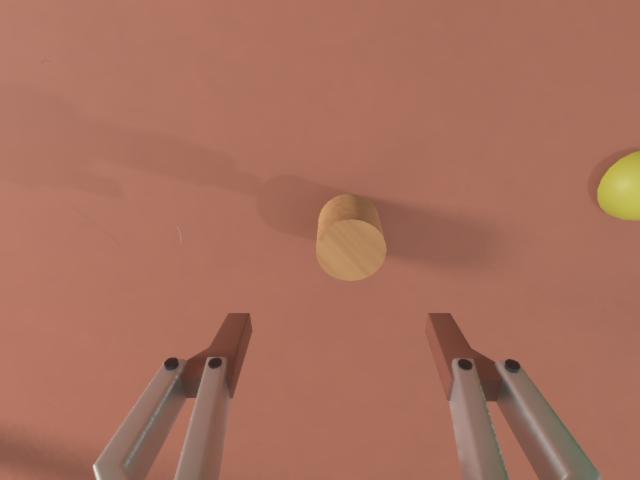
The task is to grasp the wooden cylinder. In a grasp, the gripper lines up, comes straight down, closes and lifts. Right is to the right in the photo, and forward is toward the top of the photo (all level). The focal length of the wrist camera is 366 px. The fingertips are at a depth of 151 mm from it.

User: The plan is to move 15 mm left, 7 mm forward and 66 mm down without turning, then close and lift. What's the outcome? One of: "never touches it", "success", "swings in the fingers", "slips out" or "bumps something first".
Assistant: bumps something first

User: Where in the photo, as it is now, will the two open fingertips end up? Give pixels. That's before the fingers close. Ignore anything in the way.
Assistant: (248, 235) and (375, 234)

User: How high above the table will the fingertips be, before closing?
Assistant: 21 mm

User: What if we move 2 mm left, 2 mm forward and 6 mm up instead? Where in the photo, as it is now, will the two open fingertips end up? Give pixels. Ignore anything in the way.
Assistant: (241, 329) and (424, 330)

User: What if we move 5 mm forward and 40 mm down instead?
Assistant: (266, 262) and (410, 261)

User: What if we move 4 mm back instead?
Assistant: (252, 330) and (424, 330)

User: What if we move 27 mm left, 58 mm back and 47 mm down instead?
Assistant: (230, 345) and (350, 345)

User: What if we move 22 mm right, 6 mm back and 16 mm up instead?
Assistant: (300, 363) and (492, 364)

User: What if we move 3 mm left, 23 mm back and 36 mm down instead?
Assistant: (262, 311) and (398, 311)

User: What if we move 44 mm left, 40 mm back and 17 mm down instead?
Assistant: (179, 360) and (319, 361)

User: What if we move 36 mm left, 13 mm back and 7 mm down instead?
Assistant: (178, 332) and (337, 333)
